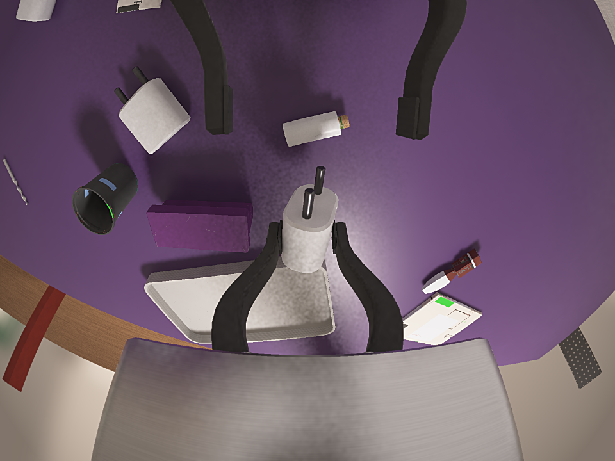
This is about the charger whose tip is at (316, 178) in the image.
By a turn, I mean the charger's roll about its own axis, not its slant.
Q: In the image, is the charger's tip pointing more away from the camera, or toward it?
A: Toward
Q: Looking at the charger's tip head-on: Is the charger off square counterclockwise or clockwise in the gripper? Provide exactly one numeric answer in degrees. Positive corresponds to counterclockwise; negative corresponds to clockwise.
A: -17
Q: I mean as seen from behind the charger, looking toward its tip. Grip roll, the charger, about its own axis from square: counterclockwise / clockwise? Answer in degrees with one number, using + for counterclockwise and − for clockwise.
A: 17
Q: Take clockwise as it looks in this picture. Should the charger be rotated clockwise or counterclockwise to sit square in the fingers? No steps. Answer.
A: Counterclockwise
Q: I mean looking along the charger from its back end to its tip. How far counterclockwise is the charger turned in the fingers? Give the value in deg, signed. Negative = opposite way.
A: 17
